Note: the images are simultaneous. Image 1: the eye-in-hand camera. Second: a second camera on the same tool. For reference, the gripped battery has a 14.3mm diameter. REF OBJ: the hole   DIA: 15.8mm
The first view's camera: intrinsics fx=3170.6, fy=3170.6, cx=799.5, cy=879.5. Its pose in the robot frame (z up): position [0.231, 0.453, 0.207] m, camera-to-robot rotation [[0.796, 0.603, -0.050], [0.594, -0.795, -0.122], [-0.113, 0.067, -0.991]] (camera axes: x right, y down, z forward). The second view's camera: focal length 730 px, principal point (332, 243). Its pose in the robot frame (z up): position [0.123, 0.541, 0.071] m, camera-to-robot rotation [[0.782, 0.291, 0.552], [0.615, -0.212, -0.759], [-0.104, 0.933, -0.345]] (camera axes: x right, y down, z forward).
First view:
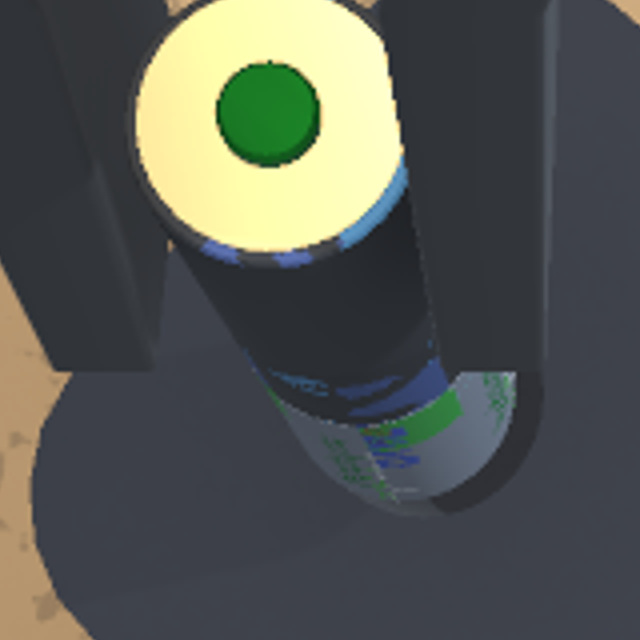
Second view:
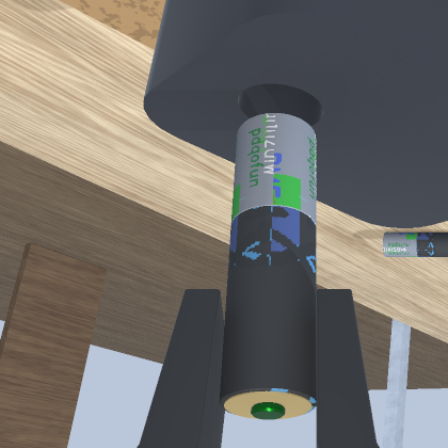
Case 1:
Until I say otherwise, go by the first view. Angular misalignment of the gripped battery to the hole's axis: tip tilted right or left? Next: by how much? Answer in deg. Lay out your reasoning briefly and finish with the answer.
Tip at (402, 391)
50 mm back along its center line: (271, 119)
If it were straight, that would be at (152, 301)
The difference has a component of 114.2 px right
At about 20.45 px/mm, that's 114.2 / 20.45 = 5.6 mm
Its tail end leans asin(5.6 / 50) = 6° that way, so its tip points left
Final answer: Left, 6°
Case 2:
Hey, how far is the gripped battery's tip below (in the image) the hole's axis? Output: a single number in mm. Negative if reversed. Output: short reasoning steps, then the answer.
Tip at (402, 391), hole at (423, 394)
Gap along the axis ≈ 6.0 mm
Pushed straight in, it lands at (424, 399)
Its miss has a component of 4.4 px down in the image
Scale that way ≈ 15.49 px/mm
Offset = 4.4 / 15.49 = 0.3 mm
Final answer: 0.3
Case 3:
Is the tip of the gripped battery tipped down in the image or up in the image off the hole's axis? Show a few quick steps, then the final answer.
Tip at (402, 391)
50 mm back along its center line: (271, 119)
If it were straight, that would be at (152, 301)
The difference has a component of 183.9 px up in the image
At about 21.27 px/mm, that's 183.9 / 21.27 = 8.6 mm
Its tail end leans asin(8.6 / 50) = 10° that way, so its tip points down in the image
Final answer: Down
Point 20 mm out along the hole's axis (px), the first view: (345, 366)
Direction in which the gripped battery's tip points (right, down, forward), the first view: [0.00, 0.11, 0.99]
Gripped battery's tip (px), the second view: (276, 137)
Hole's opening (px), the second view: (280, 107)
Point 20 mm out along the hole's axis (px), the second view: (265, 207)
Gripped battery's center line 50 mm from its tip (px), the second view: (268, 406)
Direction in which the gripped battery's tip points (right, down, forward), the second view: [-0.01, -0.87, 0.50]
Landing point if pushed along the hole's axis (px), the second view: (280, 108)
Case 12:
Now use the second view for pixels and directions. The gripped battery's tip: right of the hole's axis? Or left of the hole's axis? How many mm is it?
Right, 0.1 mm
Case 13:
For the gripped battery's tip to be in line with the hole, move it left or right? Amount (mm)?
Left, 0.1 mm
